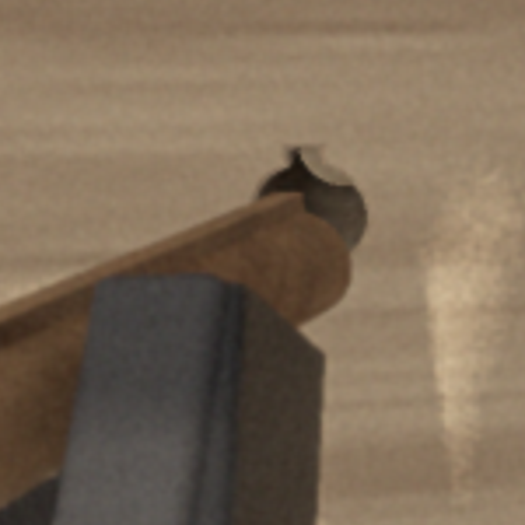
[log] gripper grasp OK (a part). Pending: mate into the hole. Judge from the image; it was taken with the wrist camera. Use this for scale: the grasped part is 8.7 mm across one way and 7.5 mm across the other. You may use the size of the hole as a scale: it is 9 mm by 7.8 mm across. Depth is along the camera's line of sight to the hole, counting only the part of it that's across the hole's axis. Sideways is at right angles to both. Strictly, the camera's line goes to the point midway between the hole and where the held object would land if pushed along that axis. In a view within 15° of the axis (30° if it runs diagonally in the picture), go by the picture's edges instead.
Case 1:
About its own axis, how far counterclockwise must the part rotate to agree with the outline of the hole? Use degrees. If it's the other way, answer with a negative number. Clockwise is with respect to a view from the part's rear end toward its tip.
-1.9

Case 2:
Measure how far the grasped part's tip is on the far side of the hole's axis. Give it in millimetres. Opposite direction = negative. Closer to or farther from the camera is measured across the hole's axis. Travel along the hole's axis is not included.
0

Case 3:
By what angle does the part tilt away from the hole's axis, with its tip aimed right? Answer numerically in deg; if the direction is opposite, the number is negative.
+15.2

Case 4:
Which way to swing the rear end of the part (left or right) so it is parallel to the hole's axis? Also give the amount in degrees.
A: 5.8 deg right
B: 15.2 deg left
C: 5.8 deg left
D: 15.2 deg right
D
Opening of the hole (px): (311, 215)
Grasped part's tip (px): (299, 262)
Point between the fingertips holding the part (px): (88, 324)
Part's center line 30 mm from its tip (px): (73, 379)
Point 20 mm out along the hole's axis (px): (277, 289)
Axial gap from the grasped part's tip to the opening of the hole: 11 mm
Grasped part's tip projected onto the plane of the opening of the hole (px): (316, 224)
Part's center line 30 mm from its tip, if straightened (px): (236, 405)
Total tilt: 15.8 deg
